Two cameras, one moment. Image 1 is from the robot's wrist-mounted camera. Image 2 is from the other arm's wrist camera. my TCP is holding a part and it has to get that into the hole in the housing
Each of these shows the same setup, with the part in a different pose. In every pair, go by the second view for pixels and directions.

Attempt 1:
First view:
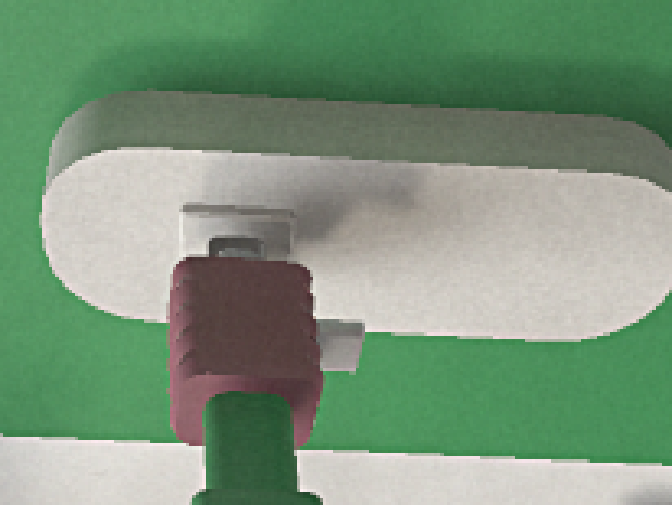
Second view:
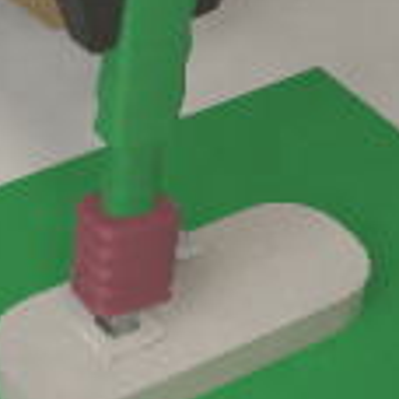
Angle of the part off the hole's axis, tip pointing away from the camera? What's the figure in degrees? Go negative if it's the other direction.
-8
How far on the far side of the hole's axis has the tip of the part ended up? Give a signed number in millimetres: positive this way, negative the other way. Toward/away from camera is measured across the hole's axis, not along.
-0.1
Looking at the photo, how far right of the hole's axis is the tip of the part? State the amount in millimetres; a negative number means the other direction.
0.1
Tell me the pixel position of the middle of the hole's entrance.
(117, 322)
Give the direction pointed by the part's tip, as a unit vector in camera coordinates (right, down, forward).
[-0.01, 0.76, 0.65]

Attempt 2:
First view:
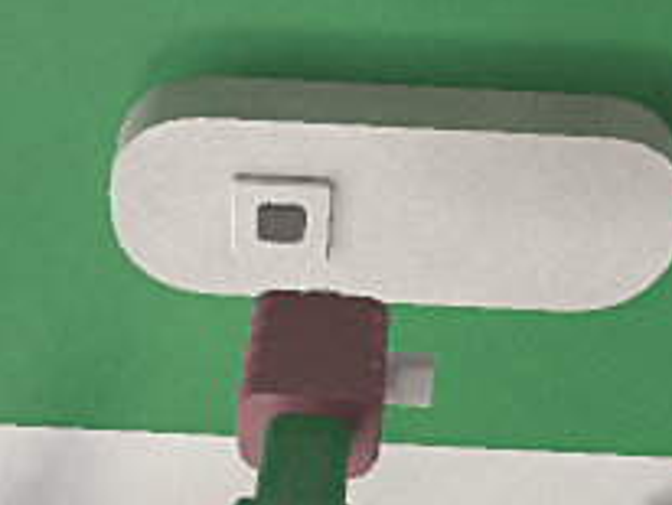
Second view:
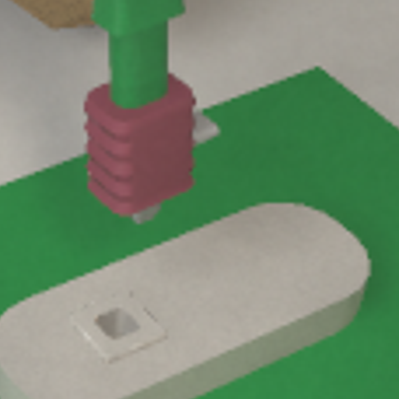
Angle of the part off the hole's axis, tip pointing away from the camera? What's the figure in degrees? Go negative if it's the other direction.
-2
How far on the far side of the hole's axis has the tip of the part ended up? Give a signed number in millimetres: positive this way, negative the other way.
6.6
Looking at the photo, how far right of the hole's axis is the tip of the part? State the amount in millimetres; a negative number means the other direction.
2.0
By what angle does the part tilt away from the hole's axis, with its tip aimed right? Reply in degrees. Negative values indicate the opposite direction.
6
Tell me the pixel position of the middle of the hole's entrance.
(117, 322)
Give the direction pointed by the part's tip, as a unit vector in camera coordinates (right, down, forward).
[0.10, 0.70, 0.71]

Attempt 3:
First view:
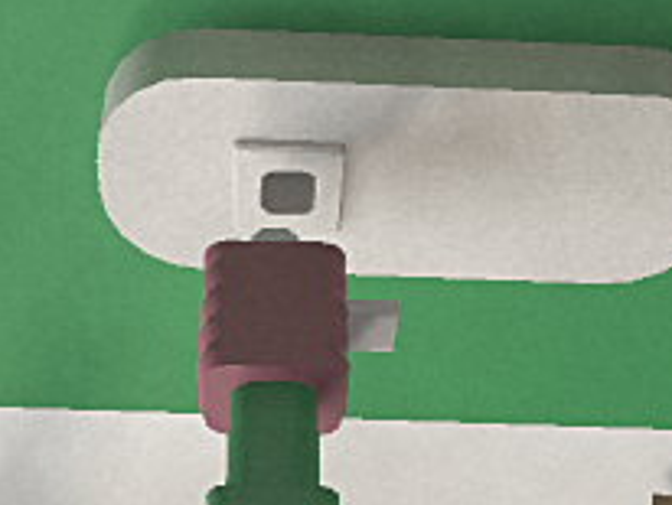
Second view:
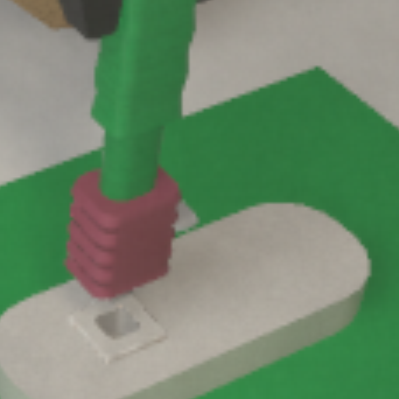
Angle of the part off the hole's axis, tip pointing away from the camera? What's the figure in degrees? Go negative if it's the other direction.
0
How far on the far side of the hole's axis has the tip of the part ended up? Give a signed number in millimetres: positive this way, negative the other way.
-0.9
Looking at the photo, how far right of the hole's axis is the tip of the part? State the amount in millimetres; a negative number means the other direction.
-1.0
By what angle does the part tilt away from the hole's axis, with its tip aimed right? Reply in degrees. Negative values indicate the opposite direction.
-1
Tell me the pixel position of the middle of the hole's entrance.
(117, 322)
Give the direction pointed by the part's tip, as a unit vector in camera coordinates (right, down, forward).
[-0.01, 0.66, 0.75]

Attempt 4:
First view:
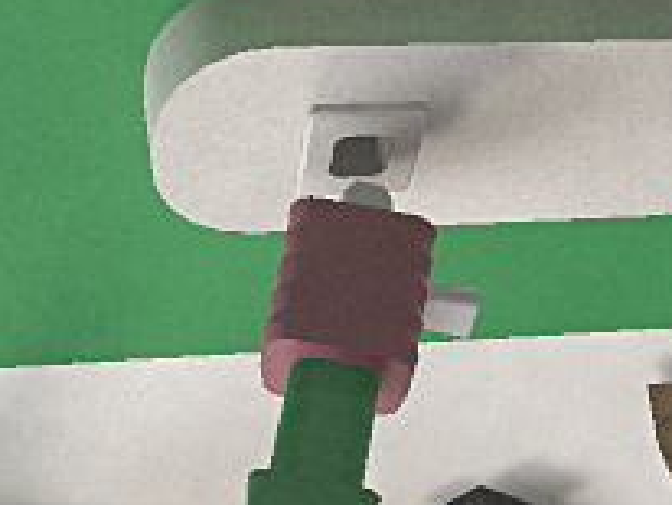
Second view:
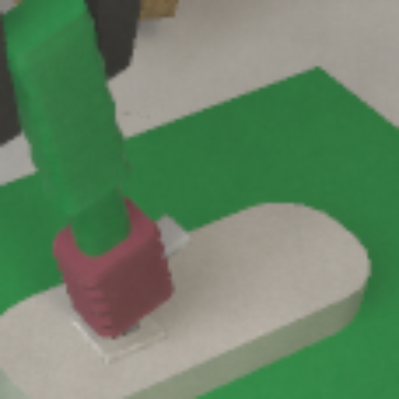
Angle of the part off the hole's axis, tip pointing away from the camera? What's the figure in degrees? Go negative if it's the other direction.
13
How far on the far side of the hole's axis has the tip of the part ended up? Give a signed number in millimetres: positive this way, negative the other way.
-1.4
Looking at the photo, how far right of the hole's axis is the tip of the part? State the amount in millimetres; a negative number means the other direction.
1.8
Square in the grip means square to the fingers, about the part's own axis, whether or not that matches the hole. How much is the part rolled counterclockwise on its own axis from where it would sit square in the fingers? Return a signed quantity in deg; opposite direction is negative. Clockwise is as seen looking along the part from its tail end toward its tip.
-3
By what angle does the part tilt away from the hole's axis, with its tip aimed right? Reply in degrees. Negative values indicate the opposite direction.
13
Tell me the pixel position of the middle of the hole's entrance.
(117, 322)
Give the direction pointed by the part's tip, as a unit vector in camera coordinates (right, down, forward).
[0.26, 0.49, 0.83]

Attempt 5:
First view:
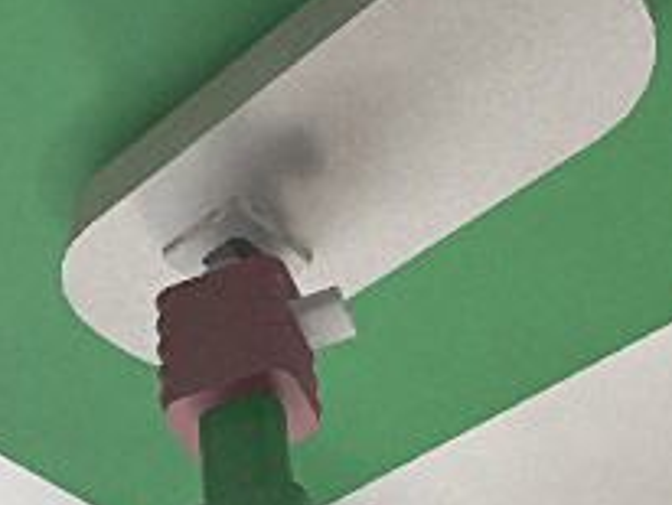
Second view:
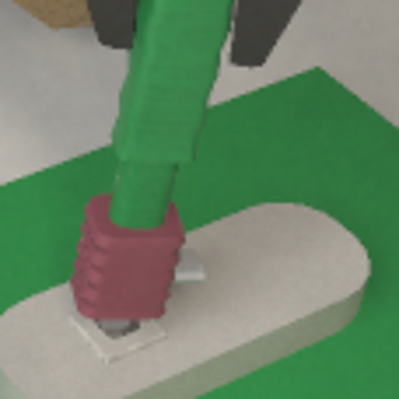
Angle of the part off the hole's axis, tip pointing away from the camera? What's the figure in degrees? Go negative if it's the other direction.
-3
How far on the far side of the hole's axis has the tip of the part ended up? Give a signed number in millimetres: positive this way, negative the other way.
-0.8
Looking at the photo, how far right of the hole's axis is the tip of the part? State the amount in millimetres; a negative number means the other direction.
-1.0
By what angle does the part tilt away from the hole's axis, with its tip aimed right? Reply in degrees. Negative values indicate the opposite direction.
-6
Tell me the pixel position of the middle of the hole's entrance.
(117, 322)
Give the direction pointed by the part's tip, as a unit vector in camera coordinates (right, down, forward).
[-0.10, 0.69, 0.71]
